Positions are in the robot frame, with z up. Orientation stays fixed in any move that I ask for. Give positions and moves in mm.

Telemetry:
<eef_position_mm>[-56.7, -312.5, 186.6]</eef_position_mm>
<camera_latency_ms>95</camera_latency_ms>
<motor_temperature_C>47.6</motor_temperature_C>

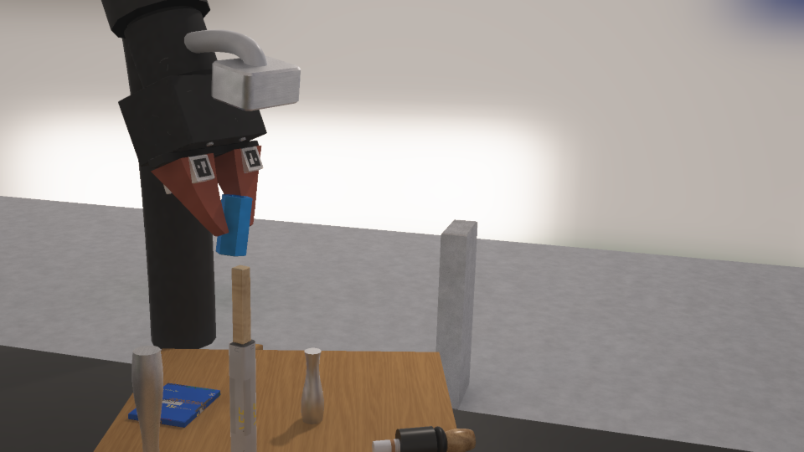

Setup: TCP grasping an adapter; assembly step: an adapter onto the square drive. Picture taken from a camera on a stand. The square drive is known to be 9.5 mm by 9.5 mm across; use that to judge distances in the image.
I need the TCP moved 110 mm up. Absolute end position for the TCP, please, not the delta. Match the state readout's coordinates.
[-56.7, -312.5, 296.6]
